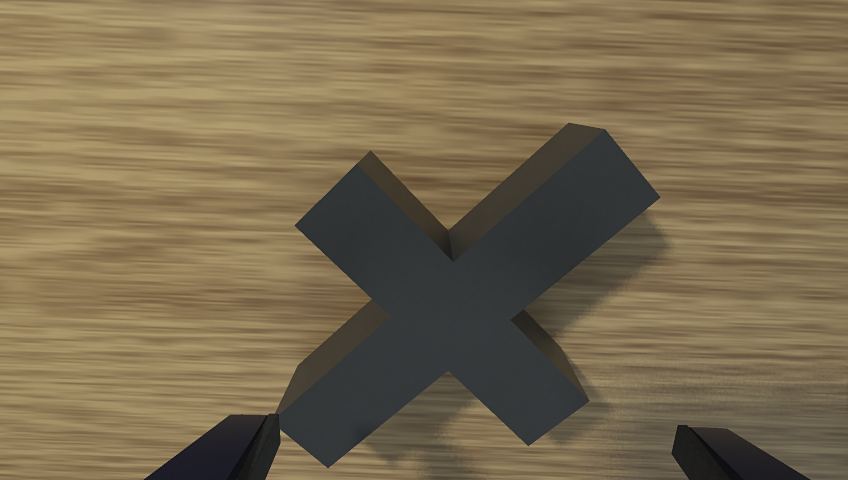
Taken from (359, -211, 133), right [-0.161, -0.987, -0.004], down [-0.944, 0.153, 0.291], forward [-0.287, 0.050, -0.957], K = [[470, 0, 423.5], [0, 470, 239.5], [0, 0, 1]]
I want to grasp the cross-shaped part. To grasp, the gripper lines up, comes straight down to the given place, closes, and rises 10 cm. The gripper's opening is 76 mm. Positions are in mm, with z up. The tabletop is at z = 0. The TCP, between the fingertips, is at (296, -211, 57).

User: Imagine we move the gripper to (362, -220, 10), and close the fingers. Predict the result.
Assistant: The fingers miss it, and close on air.
